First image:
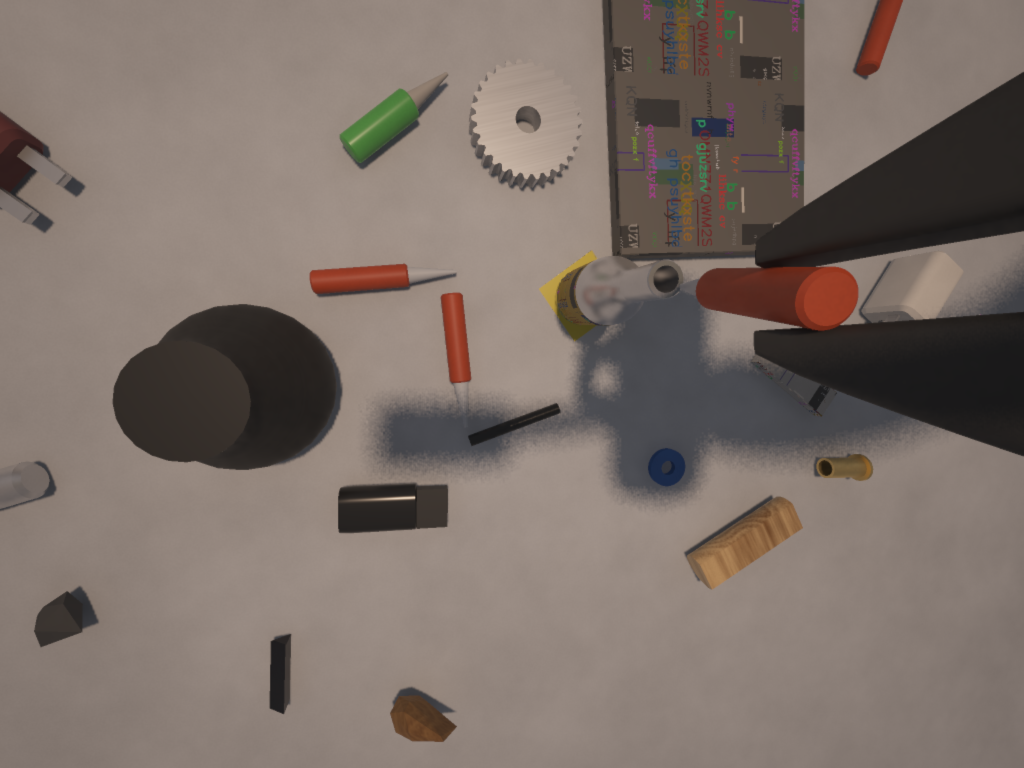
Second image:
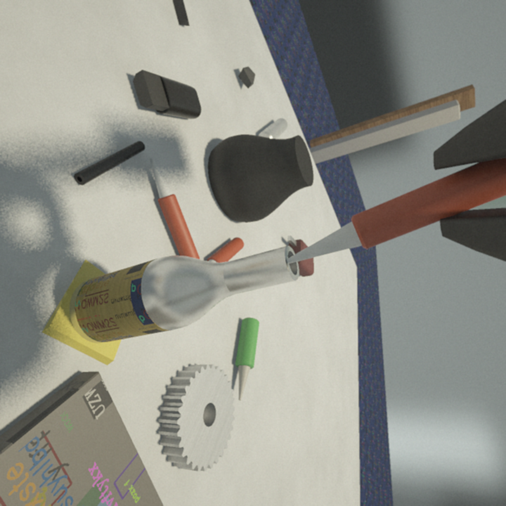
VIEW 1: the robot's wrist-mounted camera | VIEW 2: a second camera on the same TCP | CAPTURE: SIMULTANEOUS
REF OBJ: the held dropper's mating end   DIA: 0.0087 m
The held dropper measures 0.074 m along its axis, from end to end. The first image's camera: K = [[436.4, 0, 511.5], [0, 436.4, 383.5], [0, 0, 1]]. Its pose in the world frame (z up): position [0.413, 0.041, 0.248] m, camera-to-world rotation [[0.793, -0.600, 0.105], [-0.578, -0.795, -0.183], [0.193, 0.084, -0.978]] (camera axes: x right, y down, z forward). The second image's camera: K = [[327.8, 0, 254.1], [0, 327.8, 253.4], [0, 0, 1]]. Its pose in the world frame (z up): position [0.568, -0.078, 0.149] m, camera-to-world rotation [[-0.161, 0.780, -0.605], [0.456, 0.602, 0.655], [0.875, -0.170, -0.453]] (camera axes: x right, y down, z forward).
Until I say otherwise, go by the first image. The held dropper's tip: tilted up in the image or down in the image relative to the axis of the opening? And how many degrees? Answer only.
5° up

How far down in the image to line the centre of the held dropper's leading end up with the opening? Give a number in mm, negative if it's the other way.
-3.4

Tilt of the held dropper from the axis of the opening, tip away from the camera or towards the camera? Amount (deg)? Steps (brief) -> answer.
Tip at (681,286)
50 mm back along its center line: (760,293)
If it were straight, that would be at (786,268)
The difference has a component of 26.3 px towards the camera
At about 3.89 px/mm, that's 26.3 / 3.89 = 6.8 mm
Its rear end leans asin(6.8 / 50) = 8° that way, so its tip points away from the camera
Answer: 8° away

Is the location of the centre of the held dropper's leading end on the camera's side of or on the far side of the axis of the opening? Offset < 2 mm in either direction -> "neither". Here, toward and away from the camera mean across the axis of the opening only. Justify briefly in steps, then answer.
The first image: tip at (681,286), opening at (666,279)
The second image: tip at (287,261), opening at (292,262)
Let g be the gap along the axis, d the offset away from the first image's camera, and s the offset downward in the first image
s ≈ 3.4 mm
In the first image it looks 4.8 mm out along the axis: 0.45 g + 0.89 d - 0.02 s = 4.8
In the second image it looks -1.6 mm out along the axis: 0.95 g - 0.27 d - 0.12 s = -1.6
Solving: g = 0.3 mm, d = 5.3 mm
Answer: Far side
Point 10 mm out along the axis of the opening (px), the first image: (680,276)
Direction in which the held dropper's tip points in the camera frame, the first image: [-0.01, -0.25, 0.97]
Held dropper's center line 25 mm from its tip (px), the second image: (355,234)
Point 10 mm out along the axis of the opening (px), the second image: (318,256)
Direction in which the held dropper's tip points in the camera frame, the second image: [-0.88, 0.37, 0.31]
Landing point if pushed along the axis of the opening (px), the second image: (287,261)
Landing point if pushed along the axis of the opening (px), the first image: (681,286)

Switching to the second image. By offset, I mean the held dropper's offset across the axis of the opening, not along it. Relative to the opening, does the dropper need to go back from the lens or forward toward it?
Back from the lens, 6.2 mm.

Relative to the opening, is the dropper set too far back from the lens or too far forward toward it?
Too far forward toward the lens, 6.2 mm.

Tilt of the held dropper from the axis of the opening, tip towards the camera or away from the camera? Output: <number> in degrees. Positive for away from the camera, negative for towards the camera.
-5

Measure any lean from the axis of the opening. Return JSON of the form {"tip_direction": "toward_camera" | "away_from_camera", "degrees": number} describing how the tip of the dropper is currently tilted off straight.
{"tip_direction": "toward_camera", "degrees": 5}
